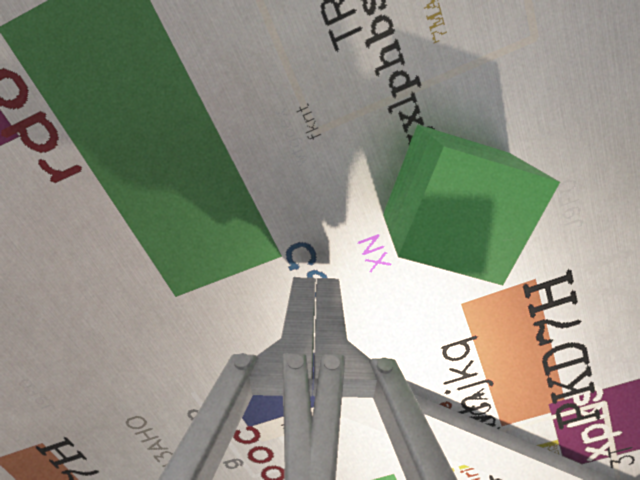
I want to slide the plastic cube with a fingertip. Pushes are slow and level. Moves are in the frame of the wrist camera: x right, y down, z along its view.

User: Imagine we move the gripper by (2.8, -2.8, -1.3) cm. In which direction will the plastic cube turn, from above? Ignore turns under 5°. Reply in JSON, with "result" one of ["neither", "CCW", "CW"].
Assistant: {"result": "CW"}

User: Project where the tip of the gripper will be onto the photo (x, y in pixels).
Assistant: (400, 207)
